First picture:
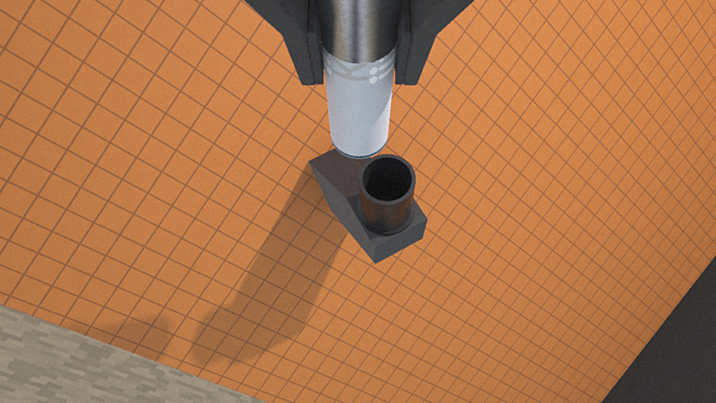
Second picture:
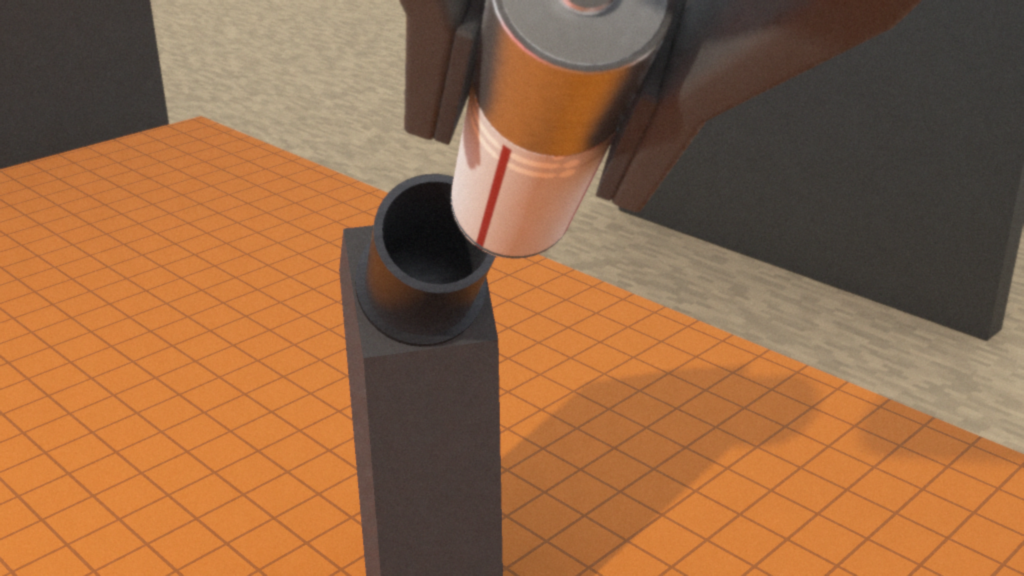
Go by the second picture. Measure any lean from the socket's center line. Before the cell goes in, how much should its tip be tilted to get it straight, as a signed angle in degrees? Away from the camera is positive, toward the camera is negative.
-3.5°
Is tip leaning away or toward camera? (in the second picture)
away
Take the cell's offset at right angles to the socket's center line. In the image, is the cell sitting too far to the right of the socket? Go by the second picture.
Yes
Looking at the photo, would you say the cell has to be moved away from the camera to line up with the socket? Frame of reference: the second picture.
Yes
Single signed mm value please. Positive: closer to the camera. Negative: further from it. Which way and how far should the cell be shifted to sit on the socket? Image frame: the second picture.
-1.9
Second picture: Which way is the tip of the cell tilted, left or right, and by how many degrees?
Right, 2.5 degrees
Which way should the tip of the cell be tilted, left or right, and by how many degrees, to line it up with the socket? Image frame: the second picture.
Left, 2.5 degrees
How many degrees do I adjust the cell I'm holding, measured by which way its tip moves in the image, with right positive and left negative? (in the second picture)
-2.5°
